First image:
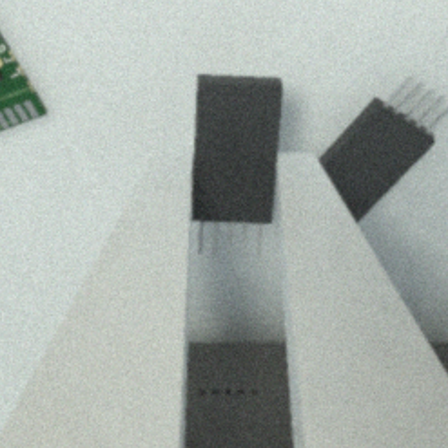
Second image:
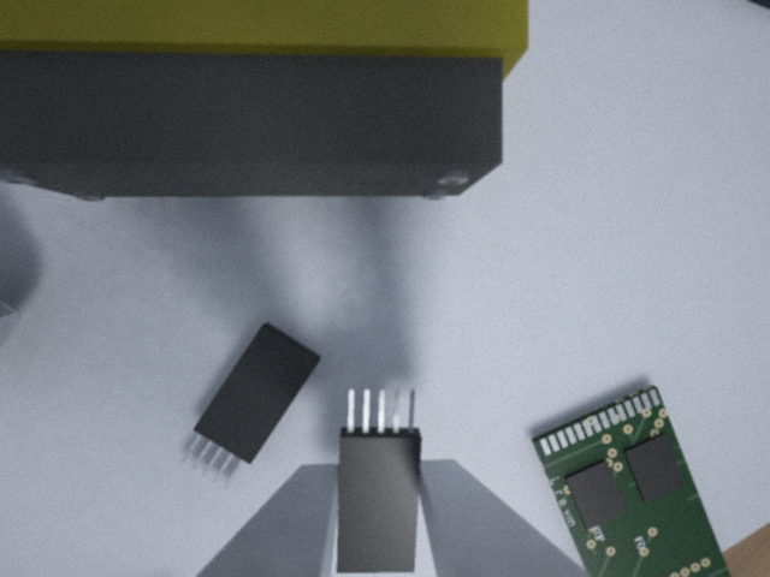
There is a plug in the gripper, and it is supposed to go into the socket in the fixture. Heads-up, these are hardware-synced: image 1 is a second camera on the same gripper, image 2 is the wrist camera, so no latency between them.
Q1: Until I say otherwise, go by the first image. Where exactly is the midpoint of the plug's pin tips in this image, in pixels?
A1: (229, 254)

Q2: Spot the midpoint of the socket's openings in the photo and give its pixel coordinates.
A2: (228, 391)

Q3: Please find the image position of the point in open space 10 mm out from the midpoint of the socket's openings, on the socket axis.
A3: (228, 354)

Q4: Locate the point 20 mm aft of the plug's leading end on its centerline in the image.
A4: (235, 153)

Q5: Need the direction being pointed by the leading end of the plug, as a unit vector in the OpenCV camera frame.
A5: [-0.05, 0.90, 0.43]

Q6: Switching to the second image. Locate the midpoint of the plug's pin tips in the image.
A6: (382, 389)

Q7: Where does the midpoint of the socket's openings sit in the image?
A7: (379, 183)

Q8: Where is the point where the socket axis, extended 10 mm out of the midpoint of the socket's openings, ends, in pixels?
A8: (380, 246)

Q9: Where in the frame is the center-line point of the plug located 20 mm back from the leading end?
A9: (378, 498)

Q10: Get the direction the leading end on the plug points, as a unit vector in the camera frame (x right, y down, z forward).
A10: [0.04, -0.98, -0.17]

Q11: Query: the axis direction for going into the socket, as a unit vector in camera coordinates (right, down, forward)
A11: [-0.01, -1.00, -0.06]

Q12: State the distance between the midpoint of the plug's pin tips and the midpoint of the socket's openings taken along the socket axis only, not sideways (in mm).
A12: 34

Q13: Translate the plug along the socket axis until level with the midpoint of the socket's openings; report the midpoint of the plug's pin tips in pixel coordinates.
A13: (379, 184)

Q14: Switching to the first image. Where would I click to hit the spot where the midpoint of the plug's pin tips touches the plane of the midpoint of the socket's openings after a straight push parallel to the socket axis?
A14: (228, 388)

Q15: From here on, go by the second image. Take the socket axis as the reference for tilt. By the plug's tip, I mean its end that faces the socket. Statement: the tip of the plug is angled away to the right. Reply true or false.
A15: true

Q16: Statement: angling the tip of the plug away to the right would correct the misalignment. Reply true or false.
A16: false

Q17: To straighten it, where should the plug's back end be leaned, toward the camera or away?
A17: It should be leaned toward the camera.

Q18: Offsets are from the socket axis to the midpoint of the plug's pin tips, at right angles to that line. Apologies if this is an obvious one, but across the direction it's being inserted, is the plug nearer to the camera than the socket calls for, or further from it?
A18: further

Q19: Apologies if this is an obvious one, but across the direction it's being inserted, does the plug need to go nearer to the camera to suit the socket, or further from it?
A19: nearer

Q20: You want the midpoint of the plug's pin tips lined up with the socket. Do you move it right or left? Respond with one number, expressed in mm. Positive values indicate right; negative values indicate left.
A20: 0
